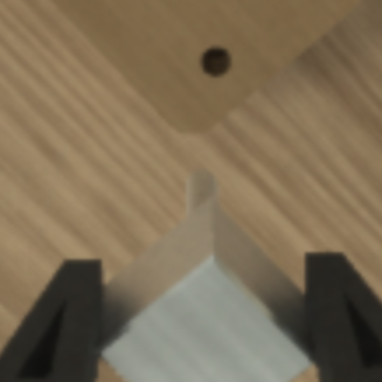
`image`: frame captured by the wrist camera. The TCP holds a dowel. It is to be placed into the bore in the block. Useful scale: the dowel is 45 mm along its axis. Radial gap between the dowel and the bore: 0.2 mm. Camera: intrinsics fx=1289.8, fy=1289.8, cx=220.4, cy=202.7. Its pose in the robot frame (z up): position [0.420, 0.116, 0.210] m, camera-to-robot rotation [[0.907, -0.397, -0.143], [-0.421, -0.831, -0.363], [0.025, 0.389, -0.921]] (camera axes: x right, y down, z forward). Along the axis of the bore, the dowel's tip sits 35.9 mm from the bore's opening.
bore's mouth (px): [216, 61]
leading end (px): [201, 185]
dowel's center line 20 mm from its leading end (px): [203, 250]
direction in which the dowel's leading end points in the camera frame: [-0.03, -0.39, 0.92]
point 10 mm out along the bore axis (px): [217, 81]
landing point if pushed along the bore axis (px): [198, 99]
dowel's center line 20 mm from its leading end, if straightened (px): [203, 250]
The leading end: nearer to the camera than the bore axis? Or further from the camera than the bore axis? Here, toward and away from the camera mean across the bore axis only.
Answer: further
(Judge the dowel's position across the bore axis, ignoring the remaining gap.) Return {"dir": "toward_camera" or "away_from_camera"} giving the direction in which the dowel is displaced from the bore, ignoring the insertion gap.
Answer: {"dir": "away_from_camera"}
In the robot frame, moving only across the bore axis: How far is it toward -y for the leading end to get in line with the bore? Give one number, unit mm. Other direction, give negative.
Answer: -4.3
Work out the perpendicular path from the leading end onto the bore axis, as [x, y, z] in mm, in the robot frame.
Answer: [5.0, 4.3, 0.0]
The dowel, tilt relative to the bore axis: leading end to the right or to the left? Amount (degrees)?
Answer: 0.0°
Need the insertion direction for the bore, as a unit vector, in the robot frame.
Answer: [0.00, 0.00, -1.00]
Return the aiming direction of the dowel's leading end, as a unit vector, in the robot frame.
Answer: [0.00, 0.00, -1.00]
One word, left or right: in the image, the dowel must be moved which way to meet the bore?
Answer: right
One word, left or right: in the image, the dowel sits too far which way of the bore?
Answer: left
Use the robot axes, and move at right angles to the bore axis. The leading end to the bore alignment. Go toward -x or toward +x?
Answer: +x
